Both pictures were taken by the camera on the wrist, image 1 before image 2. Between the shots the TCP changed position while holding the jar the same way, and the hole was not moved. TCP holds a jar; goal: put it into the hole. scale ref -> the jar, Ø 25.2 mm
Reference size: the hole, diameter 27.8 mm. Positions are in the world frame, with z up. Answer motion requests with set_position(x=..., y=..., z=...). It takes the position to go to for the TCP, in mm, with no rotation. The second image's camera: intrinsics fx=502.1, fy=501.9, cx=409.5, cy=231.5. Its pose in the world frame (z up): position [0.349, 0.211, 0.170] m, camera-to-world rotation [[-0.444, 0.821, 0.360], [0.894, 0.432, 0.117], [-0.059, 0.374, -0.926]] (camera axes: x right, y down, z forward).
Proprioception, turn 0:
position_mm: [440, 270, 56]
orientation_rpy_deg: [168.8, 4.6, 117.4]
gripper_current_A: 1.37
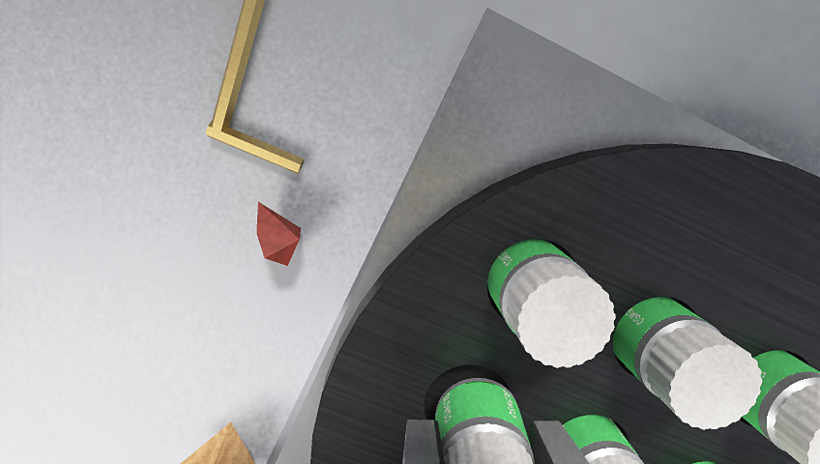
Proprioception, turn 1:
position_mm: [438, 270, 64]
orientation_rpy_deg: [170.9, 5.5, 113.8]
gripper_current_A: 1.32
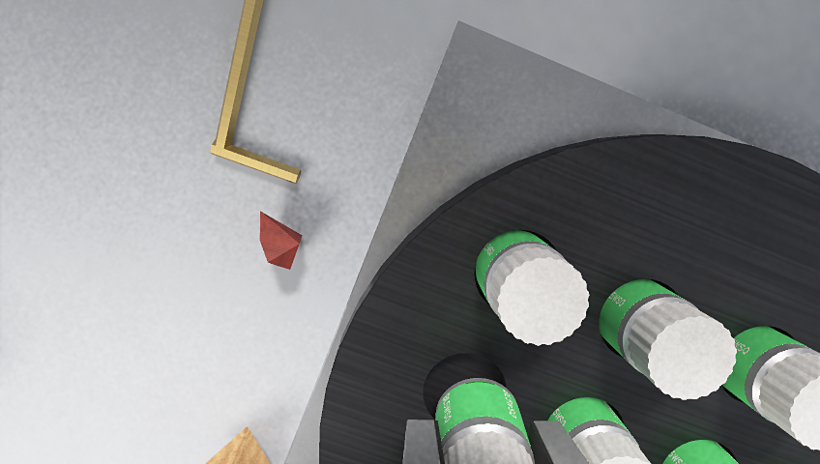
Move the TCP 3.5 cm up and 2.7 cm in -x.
set_position(x=411, y=270, z=99)

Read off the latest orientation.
[170.9, 5.5, 113.8]
